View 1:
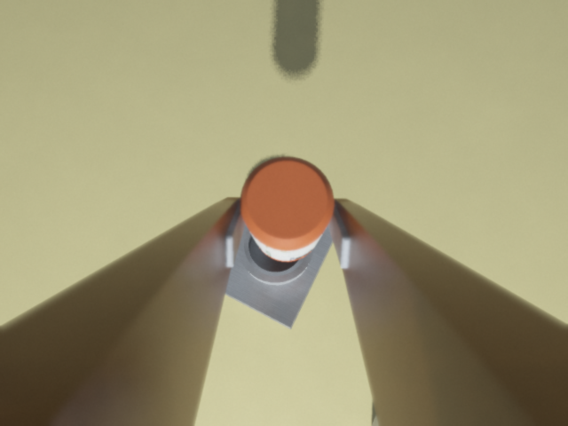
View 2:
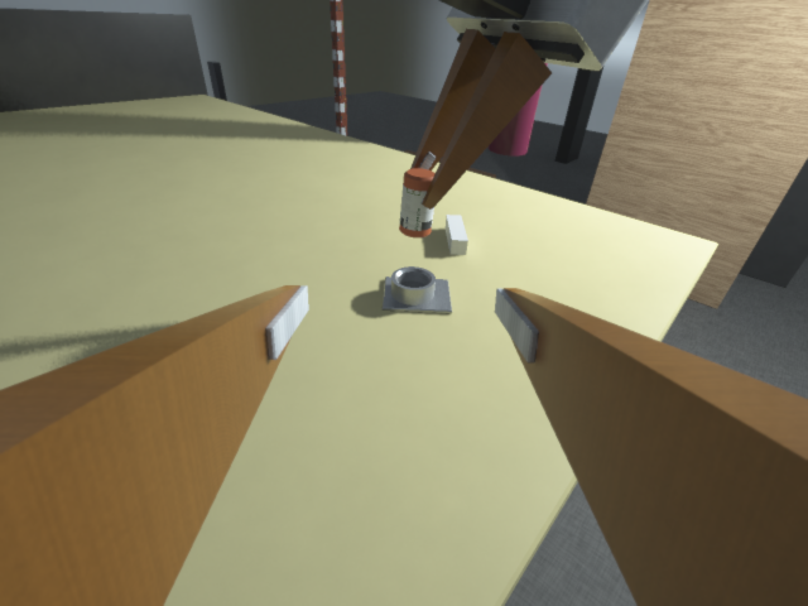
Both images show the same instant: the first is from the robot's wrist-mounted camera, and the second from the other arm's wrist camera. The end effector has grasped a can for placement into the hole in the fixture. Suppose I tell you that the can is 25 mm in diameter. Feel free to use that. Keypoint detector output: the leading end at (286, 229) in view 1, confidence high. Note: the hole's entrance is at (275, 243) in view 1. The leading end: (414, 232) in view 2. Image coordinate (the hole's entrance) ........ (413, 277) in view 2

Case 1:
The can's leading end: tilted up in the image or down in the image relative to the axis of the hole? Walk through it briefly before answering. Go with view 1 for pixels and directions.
Leading end at (286, 229)
30 mm back along its center line: (286, 212)
If it were straight, that would be at (287, 207)
The difference has a component of 4.7 px down in the image
At about 3.19 px/mm, that's 4.7 / 3.19 = 1.5 mm
Its upper end leans asin(1.5 / 30) = 3° that way, so its leading end points up in the image
Final answer: up
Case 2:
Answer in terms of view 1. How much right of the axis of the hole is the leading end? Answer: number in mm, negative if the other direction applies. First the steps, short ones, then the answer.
Leading end at (286, 229), hole at (275, 243)
Gap along the axis ≈ 38.7 mm
Pushed straight in, it lands at (285, 246)
Its miss has a component of 10.2 px right
Scale that way ≈ 2.09 px/mm
Offset = 10.2 / 2.09 = 4.9 mm
Final answer: 4.9
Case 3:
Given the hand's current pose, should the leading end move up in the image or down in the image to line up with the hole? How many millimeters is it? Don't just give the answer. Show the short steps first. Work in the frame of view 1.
Leading end at (286, 229), hole at (275, 243)
Gap along the axis ≈ 38.7 mm
Pushed straight in, it lands at (285, 246)
Its miss has a component of 2.5 px down in the image
Scale that way ≈ 2.07 px/mm
Offset = 2.5 / 2.07 = 1.2 mm
Final answer: up, 1.2 mm
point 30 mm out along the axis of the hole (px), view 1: (274, 230)
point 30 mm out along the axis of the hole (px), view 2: (415, 245)
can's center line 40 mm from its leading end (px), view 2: (420, 181)
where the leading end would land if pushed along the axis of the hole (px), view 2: (412, 274)
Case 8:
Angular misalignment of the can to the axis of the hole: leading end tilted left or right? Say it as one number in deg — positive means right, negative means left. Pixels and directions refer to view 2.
-3
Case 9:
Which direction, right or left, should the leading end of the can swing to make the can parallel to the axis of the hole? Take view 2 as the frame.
right
